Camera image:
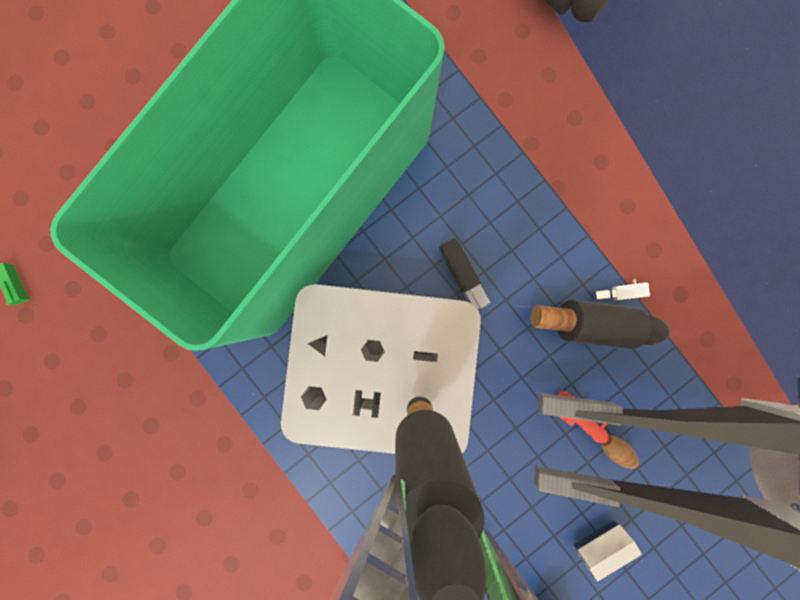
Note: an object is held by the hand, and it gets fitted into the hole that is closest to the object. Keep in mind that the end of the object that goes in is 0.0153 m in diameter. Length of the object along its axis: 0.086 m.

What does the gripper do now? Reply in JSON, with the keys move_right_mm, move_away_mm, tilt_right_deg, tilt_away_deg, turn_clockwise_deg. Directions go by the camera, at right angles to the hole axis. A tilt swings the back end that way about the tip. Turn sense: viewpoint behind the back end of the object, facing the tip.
{"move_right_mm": 0.1, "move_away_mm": 2.0, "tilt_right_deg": 0, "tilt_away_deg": -6, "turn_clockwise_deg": 0}
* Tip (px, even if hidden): [420, 413]
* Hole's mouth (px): [419, 409]
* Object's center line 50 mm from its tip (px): [433, 484]
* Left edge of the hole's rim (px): [406, 412]
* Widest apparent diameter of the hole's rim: 26 px
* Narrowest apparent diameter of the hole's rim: 26 px
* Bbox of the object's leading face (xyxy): [407, 401, 433, 425]
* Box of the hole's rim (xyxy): [406, 396, 432, 422]
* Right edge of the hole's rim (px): [432, 407]
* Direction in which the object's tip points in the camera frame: [-0.03, -0.09, 1.00]
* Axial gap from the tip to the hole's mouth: 10 mm
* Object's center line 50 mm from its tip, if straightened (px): [430, 470]
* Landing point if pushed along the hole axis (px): [418, 406]
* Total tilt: 6°
